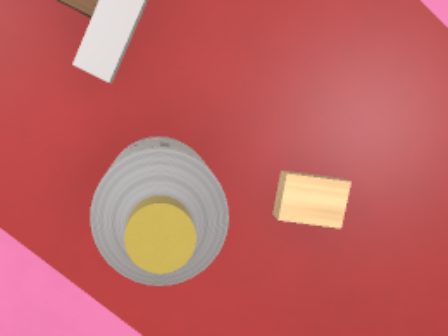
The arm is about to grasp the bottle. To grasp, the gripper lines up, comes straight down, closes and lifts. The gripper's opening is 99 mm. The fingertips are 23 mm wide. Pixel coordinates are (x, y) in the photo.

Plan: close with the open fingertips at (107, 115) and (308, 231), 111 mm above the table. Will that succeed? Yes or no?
No
